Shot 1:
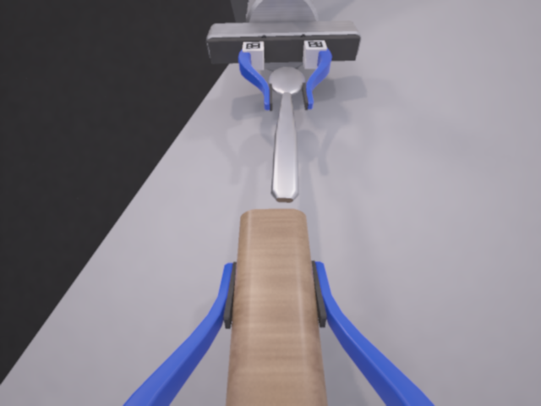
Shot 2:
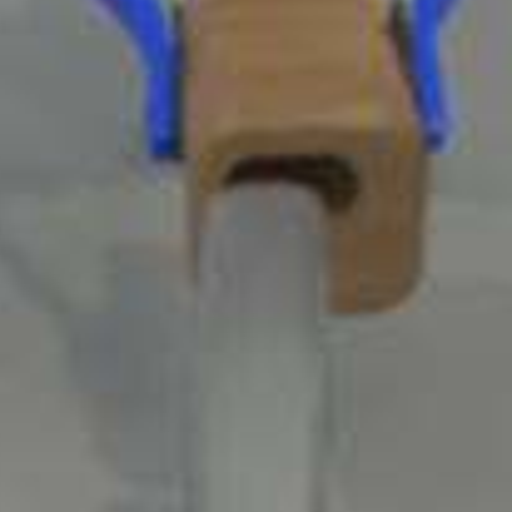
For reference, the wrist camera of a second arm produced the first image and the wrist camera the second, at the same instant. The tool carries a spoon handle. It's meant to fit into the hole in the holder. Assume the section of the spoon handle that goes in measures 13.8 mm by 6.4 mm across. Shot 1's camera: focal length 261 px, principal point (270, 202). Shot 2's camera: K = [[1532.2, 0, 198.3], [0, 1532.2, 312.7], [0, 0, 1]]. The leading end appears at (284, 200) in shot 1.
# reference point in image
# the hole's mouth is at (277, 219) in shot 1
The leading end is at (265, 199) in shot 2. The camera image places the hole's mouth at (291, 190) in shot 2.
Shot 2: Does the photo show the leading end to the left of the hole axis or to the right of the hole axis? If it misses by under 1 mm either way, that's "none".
Left

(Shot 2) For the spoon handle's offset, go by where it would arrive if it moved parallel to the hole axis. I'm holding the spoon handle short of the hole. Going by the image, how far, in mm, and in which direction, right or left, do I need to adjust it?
3.3 mm, right

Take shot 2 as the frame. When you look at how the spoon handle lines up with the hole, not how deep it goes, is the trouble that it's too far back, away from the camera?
No

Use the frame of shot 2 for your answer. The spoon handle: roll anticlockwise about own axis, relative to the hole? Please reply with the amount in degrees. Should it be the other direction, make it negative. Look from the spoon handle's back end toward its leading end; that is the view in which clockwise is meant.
1.1
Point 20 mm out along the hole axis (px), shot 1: (276, 187)
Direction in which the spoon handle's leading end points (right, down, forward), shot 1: [-0.05, 0.78, -0.62]
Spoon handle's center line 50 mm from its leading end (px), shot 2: (257, 440)
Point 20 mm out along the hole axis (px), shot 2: (302, 266)
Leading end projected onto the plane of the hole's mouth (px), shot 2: (261, 168)
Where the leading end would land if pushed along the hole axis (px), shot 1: (285, 215)

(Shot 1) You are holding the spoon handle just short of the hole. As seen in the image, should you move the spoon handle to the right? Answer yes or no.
No

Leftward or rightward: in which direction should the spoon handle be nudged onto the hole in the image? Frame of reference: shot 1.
Leftward
